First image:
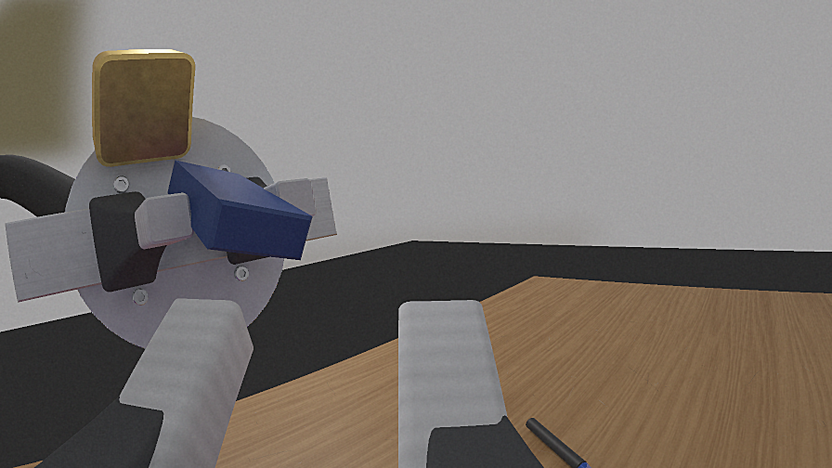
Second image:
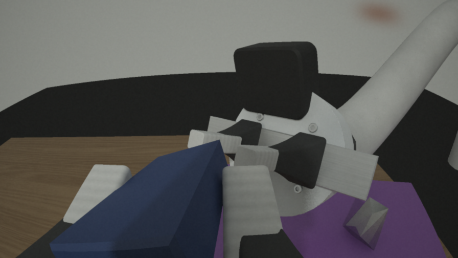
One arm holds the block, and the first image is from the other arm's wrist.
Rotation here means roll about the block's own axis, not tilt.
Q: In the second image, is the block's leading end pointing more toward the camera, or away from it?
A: Away
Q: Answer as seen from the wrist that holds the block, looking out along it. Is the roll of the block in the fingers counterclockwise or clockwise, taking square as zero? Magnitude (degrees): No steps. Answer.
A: 16.2° counterclockwise
